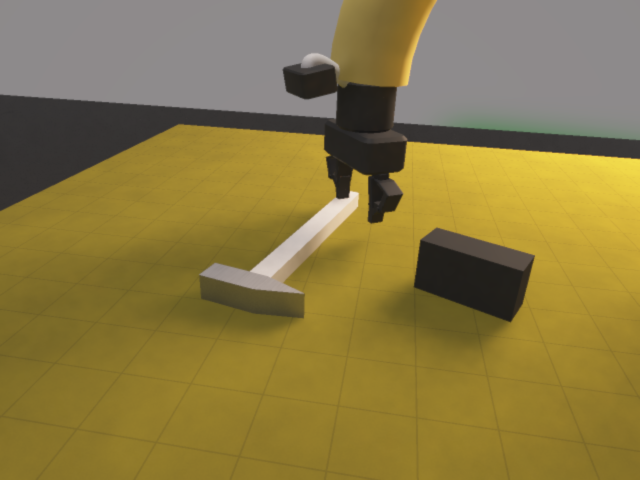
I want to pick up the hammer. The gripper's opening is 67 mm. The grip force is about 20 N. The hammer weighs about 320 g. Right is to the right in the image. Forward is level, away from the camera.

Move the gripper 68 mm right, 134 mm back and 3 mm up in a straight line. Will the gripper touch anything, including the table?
Yes.
